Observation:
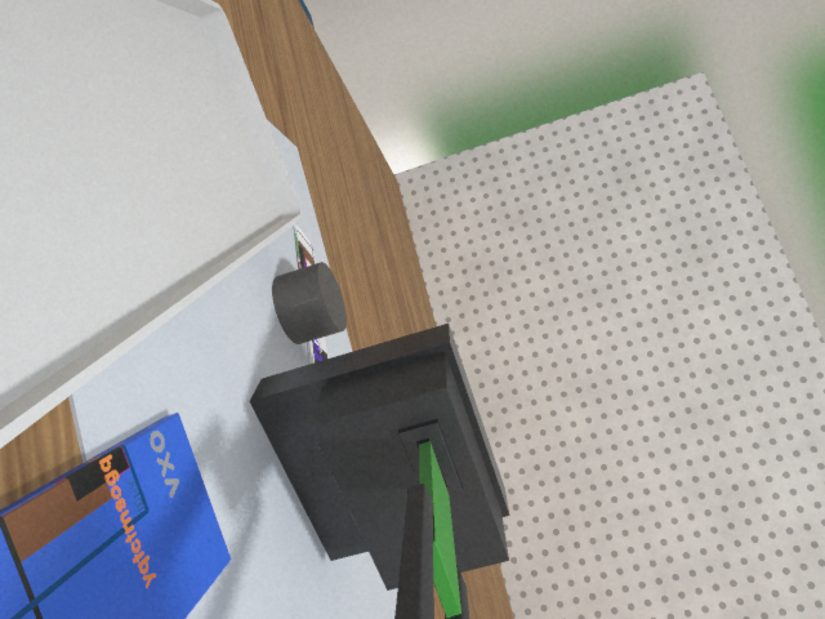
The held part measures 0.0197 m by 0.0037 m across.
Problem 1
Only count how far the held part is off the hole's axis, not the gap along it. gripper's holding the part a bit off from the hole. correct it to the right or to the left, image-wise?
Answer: to the left
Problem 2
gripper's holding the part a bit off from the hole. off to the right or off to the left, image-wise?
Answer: to the right
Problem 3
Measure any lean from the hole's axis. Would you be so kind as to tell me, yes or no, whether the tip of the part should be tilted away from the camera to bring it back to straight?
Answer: No
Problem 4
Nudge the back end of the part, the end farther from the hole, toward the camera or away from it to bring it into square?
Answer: Away from it
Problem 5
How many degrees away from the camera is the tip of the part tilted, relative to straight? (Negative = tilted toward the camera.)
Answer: 12.1°
